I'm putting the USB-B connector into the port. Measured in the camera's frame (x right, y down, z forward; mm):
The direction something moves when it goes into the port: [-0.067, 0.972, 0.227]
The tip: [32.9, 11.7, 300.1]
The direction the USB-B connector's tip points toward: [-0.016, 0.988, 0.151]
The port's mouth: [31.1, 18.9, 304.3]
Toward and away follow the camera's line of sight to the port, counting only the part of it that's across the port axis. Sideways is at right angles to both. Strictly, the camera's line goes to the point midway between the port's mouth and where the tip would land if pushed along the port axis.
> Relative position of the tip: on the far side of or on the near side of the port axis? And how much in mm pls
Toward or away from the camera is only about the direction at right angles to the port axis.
Near side, 2.3 mm

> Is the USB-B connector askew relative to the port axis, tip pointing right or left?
Right

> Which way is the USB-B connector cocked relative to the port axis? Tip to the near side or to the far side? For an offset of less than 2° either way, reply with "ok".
Near side

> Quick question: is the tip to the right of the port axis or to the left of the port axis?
Right
